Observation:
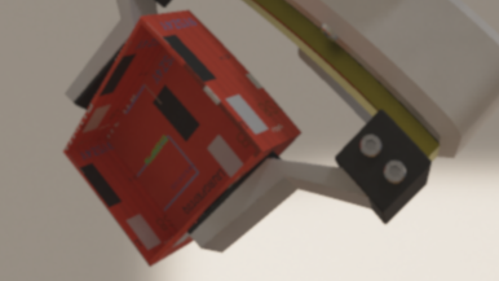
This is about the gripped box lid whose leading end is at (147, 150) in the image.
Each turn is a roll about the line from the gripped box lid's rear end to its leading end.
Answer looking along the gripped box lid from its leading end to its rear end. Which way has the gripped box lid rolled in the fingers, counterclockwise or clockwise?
clockwise
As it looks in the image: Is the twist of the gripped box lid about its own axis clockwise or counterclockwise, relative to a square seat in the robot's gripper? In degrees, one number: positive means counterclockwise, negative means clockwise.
-8.6
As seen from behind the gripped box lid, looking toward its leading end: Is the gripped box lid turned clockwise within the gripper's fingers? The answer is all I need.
no
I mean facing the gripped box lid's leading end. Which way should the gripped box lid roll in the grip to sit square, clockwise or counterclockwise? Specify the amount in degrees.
counterclockwise, 8.6 degrees
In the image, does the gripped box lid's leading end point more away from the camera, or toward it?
toward
